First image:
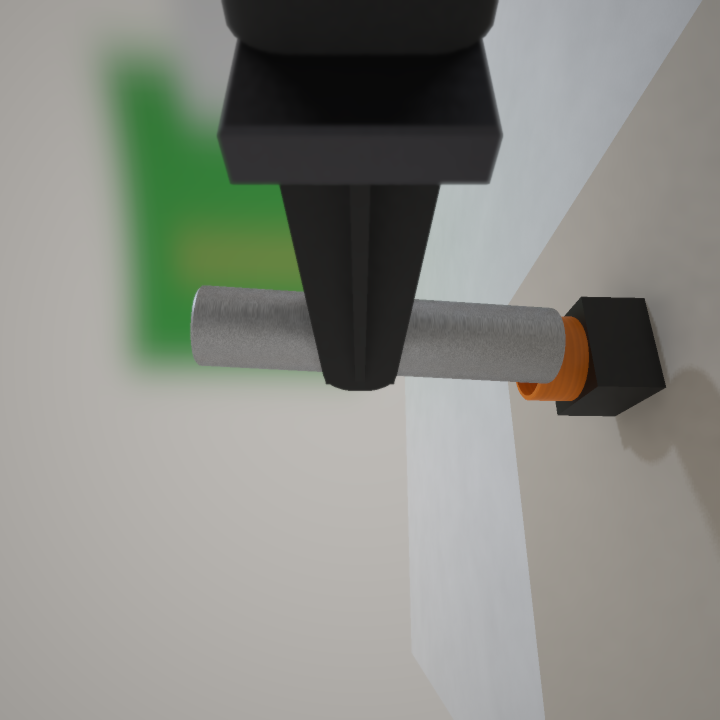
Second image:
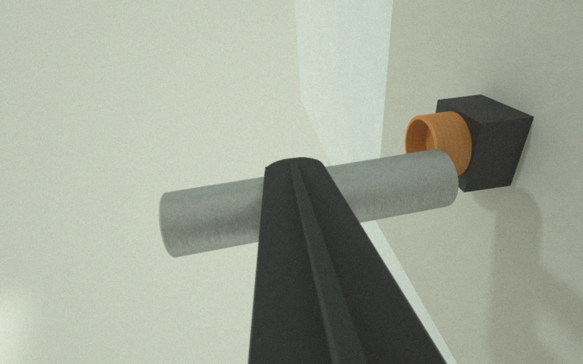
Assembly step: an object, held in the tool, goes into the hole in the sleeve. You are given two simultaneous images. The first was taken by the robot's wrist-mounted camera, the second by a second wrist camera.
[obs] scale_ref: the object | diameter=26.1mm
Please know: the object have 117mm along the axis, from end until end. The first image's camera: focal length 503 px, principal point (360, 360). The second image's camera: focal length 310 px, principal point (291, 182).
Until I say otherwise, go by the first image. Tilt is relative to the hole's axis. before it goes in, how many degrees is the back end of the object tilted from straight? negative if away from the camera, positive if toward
+3°
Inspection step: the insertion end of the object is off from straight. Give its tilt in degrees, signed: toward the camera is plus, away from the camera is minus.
-3°
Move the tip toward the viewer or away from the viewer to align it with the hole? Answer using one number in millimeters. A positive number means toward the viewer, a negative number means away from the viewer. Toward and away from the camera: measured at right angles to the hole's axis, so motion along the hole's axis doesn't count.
-21
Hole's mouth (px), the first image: (527, 358)
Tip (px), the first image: (546, 345)
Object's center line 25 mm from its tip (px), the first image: (476, 341)
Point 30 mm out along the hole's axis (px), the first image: (450, 356)
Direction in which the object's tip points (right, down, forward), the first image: [0.99, 0.05, 0.08]
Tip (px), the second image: (438, 178)
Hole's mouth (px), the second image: (419, 148)
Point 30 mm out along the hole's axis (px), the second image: (360, 156)
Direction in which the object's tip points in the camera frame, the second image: [0.98, -0.16, 0.13]
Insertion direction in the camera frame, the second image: [0.99, -0.14, 0.07]
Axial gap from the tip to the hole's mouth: 1 mm
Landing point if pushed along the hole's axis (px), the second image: (440, 177)
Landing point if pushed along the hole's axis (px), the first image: (549, 345)
